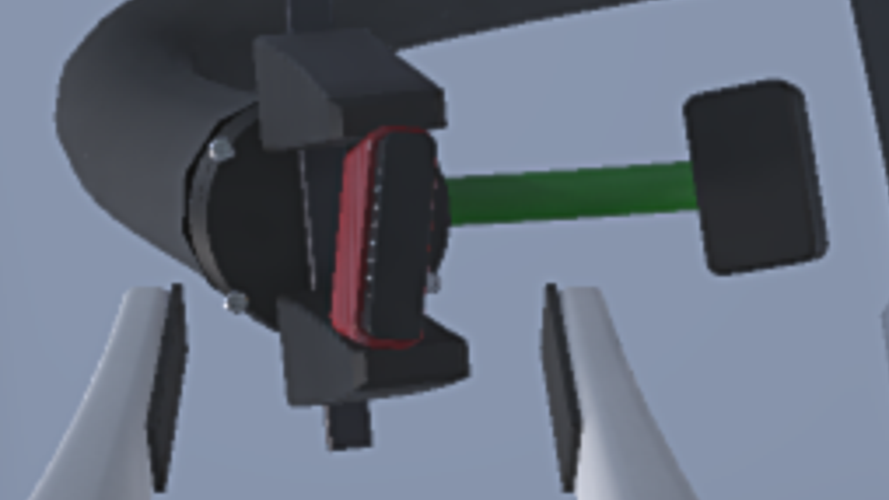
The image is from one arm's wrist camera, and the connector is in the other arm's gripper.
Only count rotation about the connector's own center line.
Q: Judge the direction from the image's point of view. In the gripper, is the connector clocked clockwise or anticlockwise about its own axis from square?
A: clockwise
